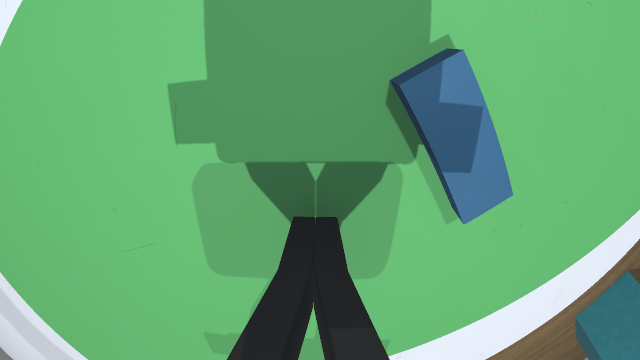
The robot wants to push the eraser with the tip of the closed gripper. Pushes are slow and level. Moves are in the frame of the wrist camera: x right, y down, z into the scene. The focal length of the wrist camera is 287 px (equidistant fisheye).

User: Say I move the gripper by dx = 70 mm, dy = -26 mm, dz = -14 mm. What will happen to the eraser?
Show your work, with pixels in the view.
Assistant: The push goes from [315, 237] to [506, 166].
In the view, it goes mostly right.
The center of mass is at [460, 140].
The push's line passes below the center of mass.
Pushing right, below the center of mass, turns it counterclockwise.
Answer: It slides, and turns counterclockwise by about 55° (seen from above).
